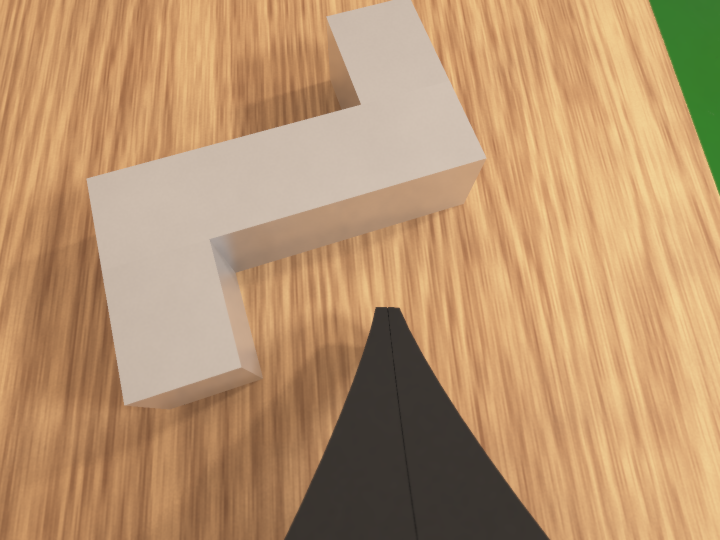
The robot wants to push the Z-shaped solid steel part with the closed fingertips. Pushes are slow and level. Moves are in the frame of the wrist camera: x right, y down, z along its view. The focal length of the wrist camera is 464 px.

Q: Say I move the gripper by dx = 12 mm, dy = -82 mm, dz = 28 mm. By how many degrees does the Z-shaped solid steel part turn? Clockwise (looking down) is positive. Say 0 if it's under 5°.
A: -30

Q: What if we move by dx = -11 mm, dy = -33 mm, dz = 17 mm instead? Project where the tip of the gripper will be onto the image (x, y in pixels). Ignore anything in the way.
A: (351, 223)

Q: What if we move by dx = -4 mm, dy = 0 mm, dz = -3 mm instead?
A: (373, 326)

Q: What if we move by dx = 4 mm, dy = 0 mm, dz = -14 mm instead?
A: (404, 330)
